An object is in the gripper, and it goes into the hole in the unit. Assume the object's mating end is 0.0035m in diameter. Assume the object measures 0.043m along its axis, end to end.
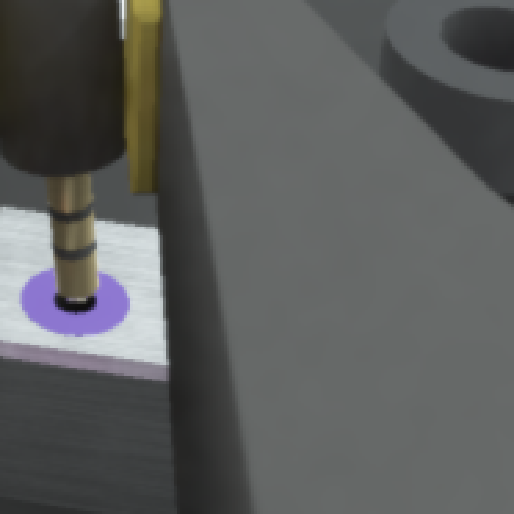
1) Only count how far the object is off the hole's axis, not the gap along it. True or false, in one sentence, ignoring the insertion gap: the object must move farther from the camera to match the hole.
True, it must move farther from the camera.
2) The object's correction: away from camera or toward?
Away from the camera.
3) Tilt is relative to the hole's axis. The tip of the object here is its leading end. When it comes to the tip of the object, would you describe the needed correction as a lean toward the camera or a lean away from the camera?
Away
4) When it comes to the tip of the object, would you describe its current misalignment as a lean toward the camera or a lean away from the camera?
Toward
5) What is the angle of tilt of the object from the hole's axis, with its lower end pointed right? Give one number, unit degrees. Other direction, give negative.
8
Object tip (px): [78, 291]
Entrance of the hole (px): [75, 300]
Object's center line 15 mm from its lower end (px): [63, 130]
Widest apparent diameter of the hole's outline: 44 px
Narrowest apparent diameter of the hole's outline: 28 px
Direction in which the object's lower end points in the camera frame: [0.08, 0.91, 0.41]
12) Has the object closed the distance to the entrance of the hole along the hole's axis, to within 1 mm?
No
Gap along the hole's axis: 8.7 mm
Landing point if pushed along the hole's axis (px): [71, 375]
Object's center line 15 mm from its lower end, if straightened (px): [89, 135]
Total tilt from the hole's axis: 8 deg
